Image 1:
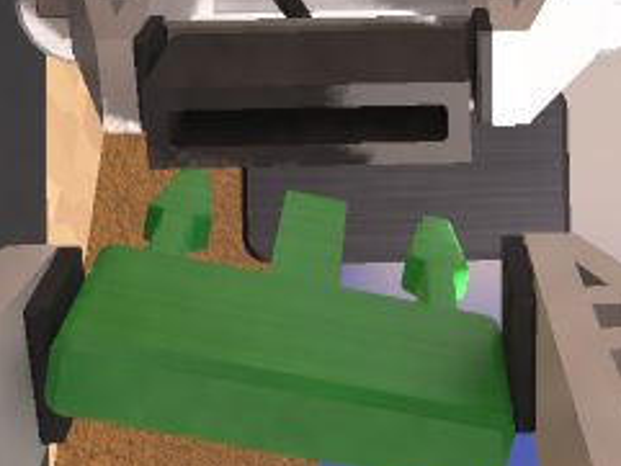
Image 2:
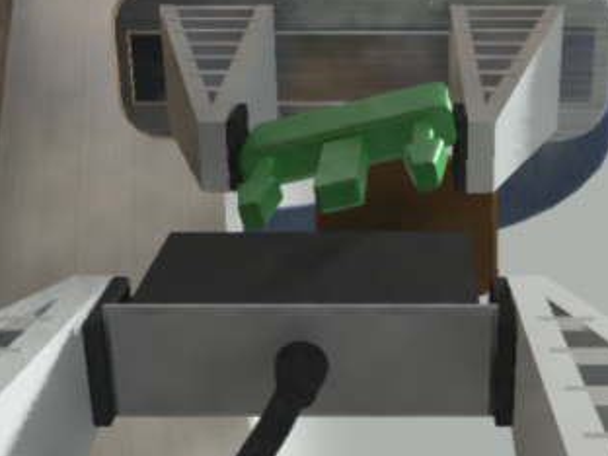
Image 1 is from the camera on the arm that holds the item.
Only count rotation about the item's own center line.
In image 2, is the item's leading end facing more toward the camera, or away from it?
toward
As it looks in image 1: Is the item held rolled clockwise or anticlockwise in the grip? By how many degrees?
clockwise, 13°
